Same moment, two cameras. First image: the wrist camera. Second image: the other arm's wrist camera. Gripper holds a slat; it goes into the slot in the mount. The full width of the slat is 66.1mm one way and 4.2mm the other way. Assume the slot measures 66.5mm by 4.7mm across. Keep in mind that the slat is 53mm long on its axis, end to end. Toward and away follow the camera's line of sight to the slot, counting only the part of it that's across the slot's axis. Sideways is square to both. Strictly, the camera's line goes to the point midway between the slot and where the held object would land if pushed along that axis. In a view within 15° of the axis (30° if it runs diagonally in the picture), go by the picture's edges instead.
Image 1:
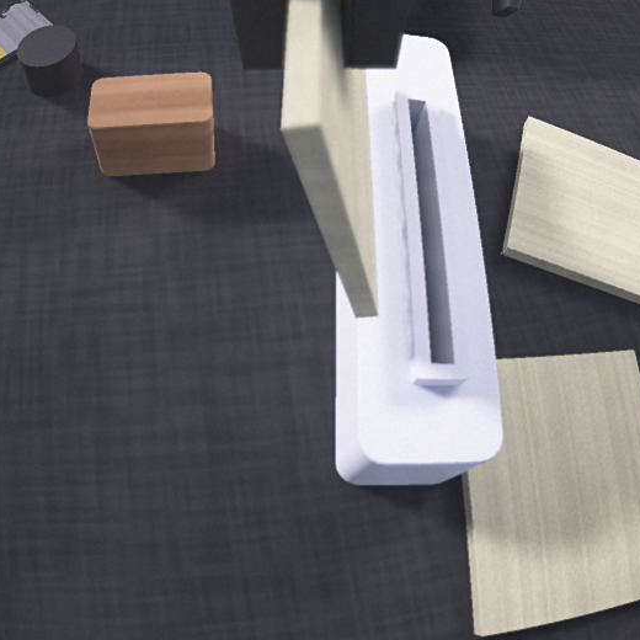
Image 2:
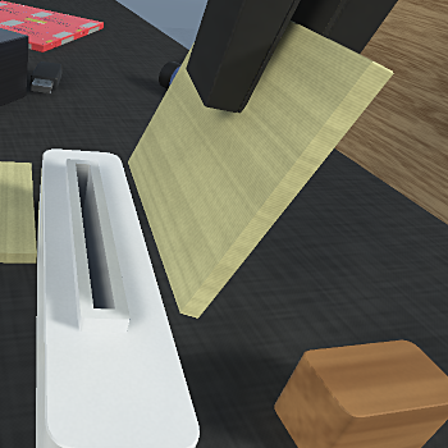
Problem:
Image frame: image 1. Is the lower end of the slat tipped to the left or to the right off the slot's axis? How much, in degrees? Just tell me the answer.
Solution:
right, 16 degrees

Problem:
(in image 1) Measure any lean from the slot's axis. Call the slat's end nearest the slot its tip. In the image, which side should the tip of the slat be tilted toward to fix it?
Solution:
Left

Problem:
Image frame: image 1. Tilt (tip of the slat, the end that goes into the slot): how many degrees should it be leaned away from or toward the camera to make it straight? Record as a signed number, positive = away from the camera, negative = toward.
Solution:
-7°

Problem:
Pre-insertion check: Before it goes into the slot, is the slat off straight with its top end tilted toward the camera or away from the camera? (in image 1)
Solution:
Its top end is tilted 7° toward the camera.

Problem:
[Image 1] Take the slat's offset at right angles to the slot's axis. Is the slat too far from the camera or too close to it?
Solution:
Too far from the camera, by 1 mm.

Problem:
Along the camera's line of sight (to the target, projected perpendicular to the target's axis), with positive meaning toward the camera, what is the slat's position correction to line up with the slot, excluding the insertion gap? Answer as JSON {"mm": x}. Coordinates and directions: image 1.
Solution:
{"mm": 1}
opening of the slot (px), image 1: x=429, y=213
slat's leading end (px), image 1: x=361, y=169
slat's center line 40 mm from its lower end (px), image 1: x=325, y=21
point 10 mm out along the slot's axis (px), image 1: x=443, y=186
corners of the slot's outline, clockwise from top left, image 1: x=407, y=98, x=426, y=100, x=454, y=364, x=430, y=363
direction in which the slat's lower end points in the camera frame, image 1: [0.20, 0.55, 0.82]
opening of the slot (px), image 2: x=91, y=221
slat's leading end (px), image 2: x=155, y=224
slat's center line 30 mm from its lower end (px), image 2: x=220, y=121
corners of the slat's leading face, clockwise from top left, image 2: x=127, y=162, x=139, y=167, x=197, y=318, x=179, y=313
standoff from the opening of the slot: 5 mm
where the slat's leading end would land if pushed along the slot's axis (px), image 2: x=151, y=238
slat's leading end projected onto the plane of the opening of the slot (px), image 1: x=358, y=182

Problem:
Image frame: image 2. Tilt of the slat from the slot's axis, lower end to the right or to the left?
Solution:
left

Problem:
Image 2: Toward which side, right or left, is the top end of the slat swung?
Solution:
right
